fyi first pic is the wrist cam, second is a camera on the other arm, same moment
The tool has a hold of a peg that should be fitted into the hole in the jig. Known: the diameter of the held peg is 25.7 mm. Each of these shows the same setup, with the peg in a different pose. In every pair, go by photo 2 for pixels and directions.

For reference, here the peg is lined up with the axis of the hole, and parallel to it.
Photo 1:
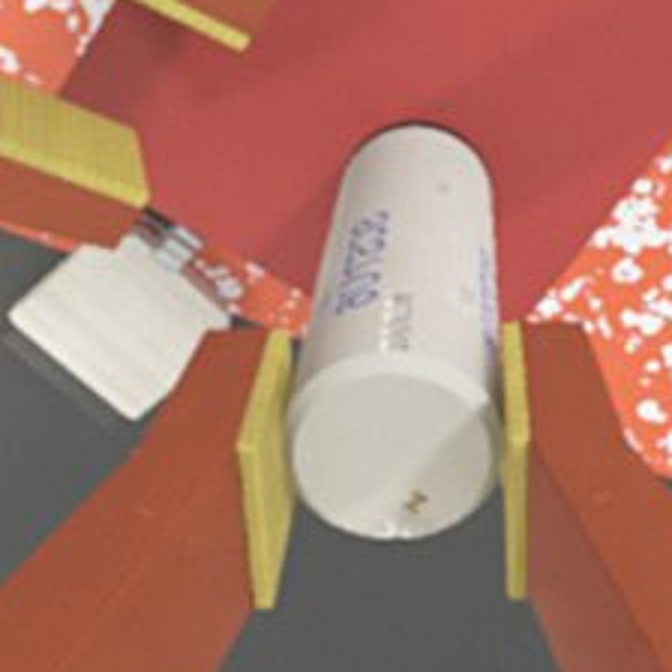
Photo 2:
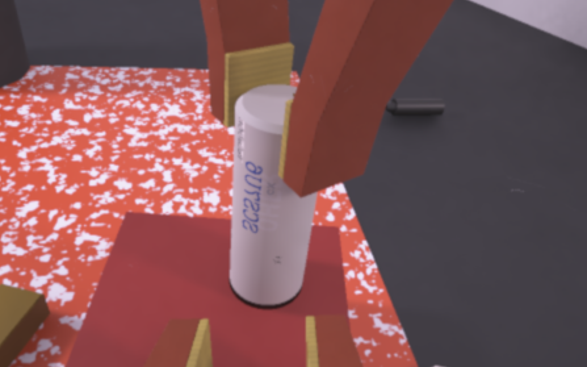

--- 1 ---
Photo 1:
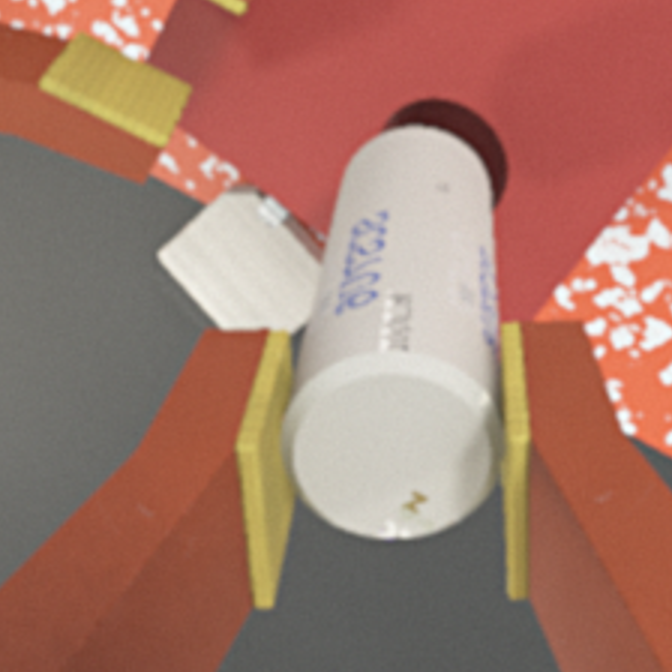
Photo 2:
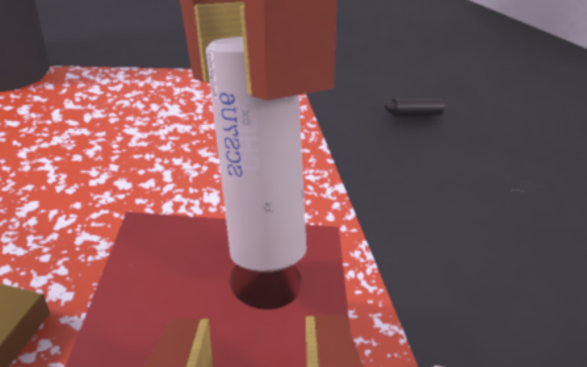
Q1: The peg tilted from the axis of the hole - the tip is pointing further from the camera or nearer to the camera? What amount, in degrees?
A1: nearer, 16°

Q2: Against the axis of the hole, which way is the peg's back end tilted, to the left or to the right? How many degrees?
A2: left, 9°
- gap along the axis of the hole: 13 mm
